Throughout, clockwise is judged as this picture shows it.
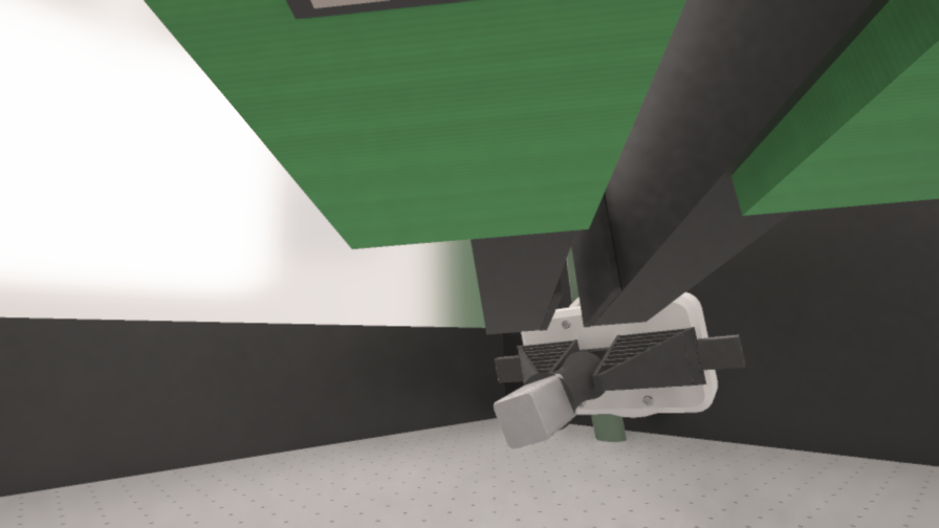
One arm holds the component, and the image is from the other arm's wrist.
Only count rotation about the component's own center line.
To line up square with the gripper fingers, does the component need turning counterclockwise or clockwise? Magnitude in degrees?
Clockwise, 14°
